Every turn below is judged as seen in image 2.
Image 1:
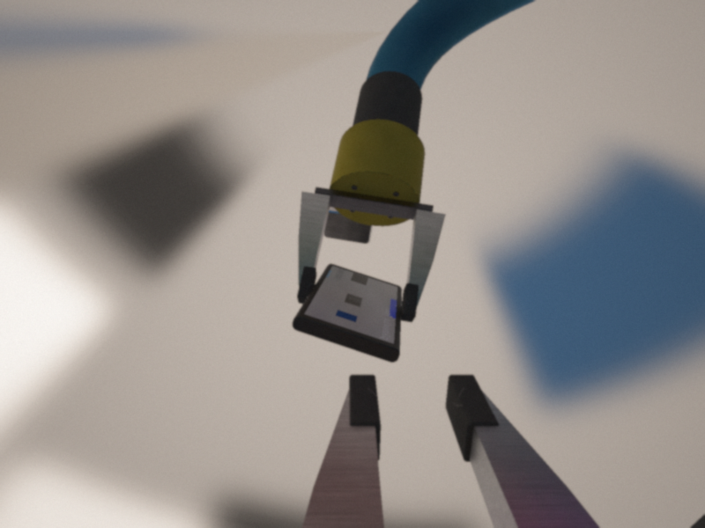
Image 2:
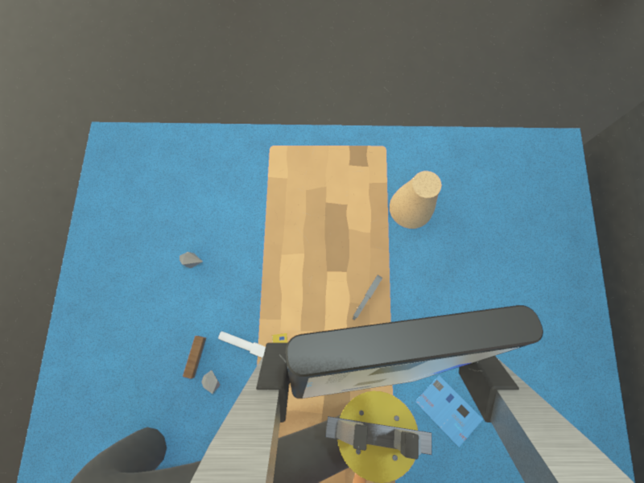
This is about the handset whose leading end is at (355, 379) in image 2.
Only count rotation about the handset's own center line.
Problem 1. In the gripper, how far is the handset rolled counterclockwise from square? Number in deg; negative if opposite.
8
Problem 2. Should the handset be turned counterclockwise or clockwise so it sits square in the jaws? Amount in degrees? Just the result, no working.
8° clockwise
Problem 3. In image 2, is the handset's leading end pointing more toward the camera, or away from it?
away
